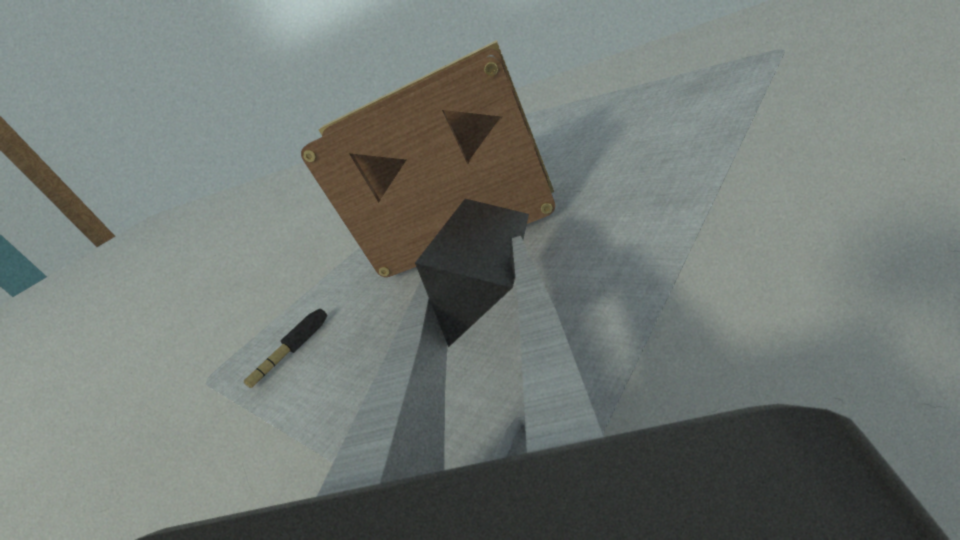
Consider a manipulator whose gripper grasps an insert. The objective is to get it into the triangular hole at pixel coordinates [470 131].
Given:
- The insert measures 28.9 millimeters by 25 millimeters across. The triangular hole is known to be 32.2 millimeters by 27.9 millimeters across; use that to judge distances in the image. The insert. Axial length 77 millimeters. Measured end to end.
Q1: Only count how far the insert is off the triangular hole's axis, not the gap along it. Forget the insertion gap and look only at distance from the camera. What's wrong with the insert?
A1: Too far from the camera.
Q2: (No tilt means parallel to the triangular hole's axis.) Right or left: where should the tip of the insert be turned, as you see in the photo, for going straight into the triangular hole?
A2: left
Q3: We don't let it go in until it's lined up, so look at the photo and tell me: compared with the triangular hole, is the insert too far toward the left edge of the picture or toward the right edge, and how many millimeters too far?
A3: Toward the right edge, 13.2 mm
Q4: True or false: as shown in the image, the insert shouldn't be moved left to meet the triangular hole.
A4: False
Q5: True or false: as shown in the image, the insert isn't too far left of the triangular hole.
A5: True
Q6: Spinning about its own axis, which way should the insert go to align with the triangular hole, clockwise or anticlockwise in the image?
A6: It should go anticlockwise.
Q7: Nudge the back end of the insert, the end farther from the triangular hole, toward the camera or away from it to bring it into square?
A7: Away from it
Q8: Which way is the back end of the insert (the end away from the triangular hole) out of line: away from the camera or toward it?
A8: Toward it
